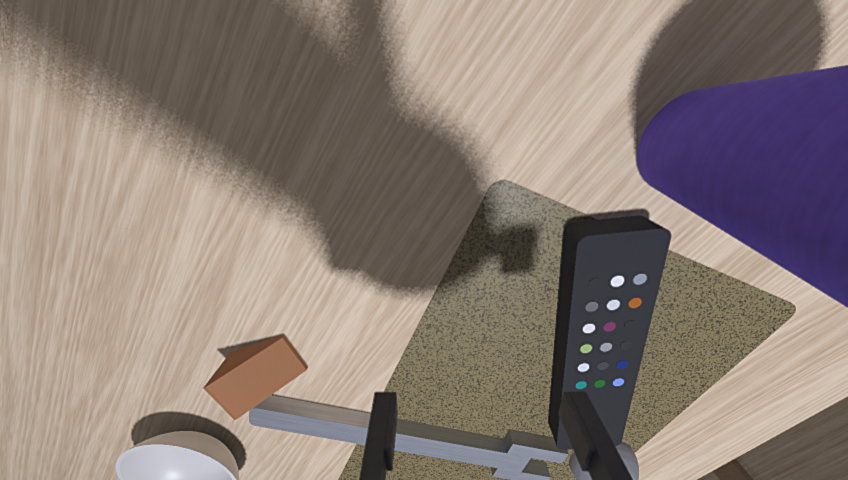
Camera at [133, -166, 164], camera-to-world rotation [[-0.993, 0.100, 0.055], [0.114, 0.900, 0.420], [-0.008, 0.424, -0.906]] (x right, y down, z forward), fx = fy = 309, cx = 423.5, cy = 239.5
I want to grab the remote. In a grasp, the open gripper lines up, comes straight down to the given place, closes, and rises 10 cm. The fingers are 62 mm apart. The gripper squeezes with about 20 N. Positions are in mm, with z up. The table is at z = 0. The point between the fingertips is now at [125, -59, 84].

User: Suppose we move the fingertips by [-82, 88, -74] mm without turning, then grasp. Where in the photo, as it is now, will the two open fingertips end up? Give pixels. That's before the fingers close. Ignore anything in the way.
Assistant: [540, 383] and [628, 383]

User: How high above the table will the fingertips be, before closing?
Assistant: 10 mm

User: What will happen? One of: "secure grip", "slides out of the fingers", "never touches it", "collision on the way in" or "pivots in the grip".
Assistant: secure grip

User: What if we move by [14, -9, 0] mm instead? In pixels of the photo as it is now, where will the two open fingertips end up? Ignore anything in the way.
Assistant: [357, 387] and [524, 387]

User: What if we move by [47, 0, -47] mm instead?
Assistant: [316, 328] and [433, 328]
